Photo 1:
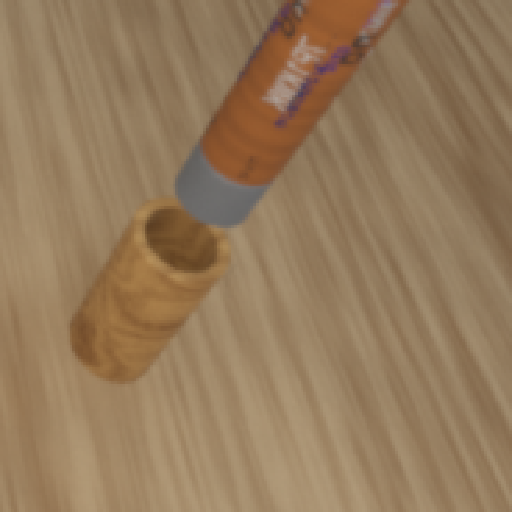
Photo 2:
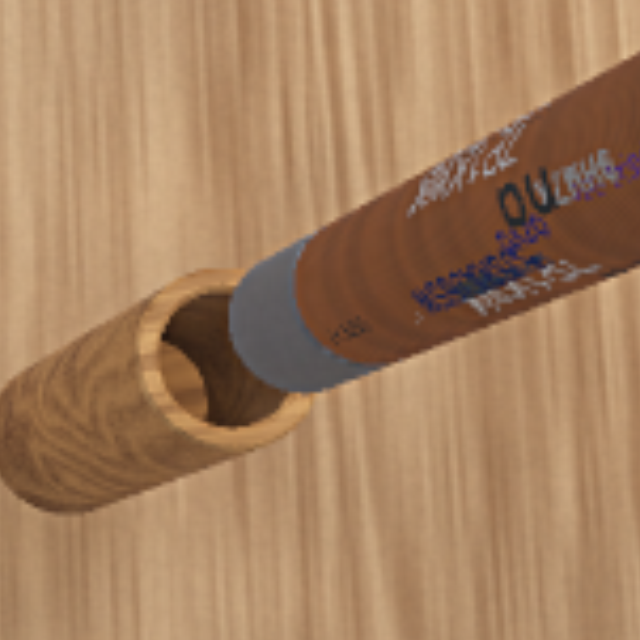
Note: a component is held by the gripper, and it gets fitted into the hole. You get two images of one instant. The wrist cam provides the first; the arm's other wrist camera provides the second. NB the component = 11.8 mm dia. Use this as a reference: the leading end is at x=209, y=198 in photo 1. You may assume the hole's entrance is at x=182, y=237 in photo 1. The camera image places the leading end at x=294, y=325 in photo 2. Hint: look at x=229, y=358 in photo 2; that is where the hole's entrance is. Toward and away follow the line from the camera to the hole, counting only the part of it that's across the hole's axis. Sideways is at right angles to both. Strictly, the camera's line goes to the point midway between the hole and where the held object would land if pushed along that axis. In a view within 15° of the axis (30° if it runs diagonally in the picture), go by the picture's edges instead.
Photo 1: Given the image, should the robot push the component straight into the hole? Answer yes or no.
Yes. It's lined up and straight, so guide it straight in.
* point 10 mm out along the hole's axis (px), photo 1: x=201, y=208
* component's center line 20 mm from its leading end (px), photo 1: x=255, y=131
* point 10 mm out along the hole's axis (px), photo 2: x=276, y=336
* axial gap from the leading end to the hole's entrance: 14 mm
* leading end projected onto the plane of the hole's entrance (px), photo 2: x=229, y=356
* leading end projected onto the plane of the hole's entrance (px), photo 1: x=182, y=238
